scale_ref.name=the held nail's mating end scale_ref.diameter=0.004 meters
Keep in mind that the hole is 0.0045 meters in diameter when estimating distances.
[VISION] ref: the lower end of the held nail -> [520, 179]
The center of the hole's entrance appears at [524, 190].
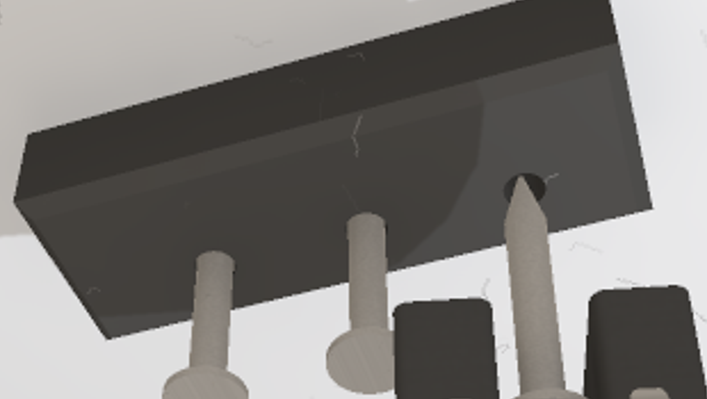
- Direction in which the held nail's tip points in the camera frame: [-0.03, -0.83, 0.56]
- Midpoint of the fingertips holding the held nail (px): [538, 352]
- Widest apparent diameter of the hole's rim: 43 px
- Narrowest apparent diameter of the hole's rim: 33 px
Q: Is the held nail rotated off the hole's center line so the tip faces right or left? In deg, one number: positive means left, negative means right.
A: -1
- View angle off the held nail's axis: 44°
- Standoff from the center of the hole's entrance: 8 mm
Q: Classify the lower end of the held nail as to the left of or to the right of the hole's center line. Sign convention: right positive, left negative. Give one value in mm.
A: 0
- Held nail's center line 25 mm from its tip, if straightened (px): [545, 368]
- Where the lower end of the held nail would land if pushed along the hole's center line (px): [513, 125]
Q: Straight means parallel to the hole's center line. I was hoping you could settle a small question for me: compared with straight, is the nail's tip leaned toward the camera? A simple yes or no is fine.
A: Yes
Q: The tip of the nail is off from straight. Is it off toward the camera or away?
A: toward
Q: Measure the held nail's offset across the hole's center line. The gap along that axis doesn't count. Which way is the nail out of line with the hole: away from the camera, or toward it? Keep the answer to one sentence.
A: It is out of line toward the camera.
